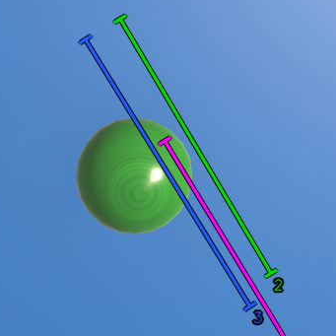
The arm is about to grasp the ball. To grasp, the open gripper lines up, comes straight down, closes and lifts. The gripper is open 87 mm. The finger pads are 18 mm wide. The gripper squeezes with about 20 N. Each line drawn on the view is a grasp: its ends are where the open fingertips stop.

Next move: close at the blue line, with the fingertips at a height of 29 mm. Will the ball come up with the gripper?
No
